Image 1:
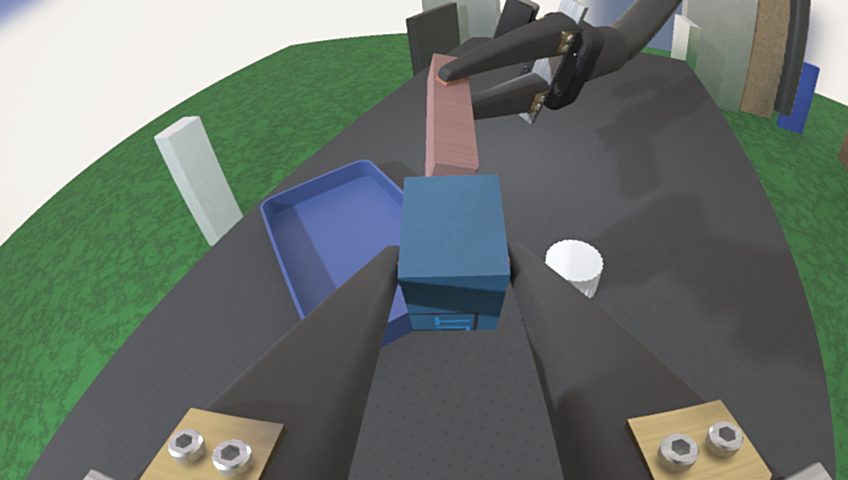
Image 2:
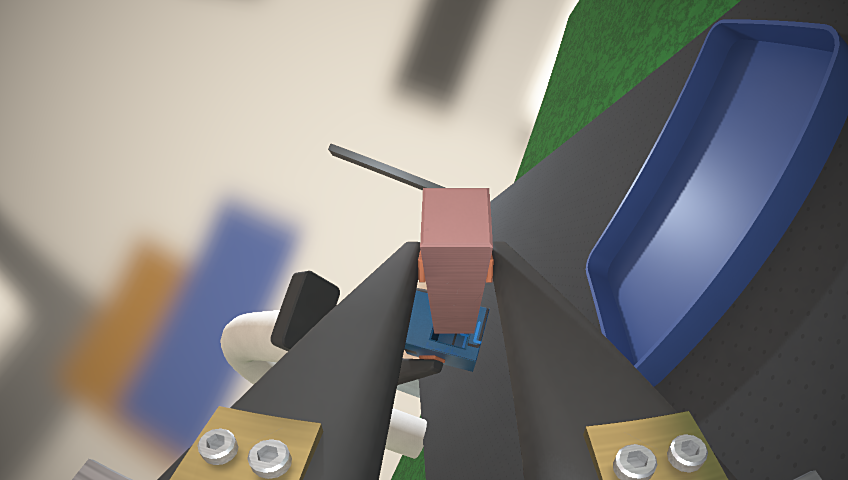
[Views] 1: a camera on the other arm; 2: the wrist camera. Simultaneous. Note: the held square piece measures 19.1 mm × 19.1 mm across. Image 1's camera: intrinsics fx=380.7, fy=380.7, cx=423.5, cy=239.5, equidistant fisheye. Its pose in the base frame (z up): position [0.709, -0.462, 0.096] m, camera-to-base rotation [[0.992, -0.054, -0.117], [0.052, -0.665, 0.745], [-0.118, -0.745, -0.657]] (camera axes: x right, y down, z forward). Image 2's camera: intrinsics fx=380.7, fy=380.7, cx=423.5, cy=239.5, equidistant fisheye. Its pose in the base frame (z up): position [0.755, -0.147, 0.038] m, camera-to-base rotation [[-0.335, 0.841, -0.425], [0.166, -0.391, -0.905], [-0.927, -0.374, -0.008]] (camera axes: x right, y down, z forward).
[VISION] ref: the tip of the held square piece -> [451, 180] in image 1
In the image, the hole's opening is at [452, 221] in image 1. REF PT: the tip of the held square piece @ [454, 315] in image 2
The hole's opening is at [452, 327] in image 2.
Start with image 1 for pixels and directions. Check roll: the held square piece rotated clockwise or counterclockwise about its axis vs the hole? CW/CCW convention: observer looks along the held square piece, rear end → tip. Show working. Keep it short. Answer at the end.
Across its tip, its midline runs from [431, 177] to [470, 182]
Matched to the hole, that would run from [430, 180] to [471, 179]
So it's rolled about 15° counterclockwise
Answer: counterclockwise
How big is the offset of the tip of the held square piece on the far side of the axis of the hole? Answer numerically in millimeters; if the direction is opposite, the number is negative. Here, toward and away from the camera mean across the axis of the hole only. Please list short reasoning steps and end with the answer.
Image 1: tip at [451, 180], hole at [452, 221]
Image 2: tip at [454, 315], hole at [452, 327]
Let g be the gap along the axis, d the offset away from image 1's camera, and s the offset to the right in image 1
s ≈ -0.1 mm
In image 1 it looks 17.4 mm out along the axis: 0.8 g - 0.6 d = 17.4
In image 2 it looks 1.0 mm across the axis (right is positive): 0.96 d - 0.28 s = 1.0
Solving: g = 22.5 mm, d = 1.0 mm
Answer: 1.0
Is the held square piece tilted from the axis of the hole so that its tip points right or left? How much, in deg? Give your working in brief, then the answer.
Tip at [451, 180]
50 mm back along its center line: [448, 110]
If it were straight, that would be at [448, 109]
The difference has a component of 0.2 px left
At about 1.94 px/mm, that's 0.2 / 1.94 = 0.1 mm
Its rear end leans asin(0.1 / 50) = 0° that way
Answer: 0°
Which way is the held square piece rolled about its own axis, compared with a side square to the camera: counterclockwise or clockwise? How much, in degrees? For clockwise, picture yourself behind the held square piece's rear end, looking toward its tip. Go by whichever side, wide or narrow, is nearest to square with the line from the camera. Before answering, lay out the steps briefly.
Across its tip, its midline runs from [431, 177] to [470, 182]
Square to the camera, that would run from [430, 180] to [471, 179]
So it's rolled about 15° counterclockwise
Answer: 15° counterclockwise
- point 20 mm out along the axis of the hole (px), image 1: [451, 182]
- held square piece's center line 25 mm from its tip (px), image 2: [454, 298]
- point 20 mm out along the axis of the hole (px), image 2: [452, 316]
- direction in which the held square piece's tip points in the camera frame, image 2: [0.07, 0.47, 0.88]
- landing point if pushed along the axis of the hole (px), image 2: [454, 327]
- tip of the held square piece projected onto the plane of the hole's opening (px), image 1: [452, 222]
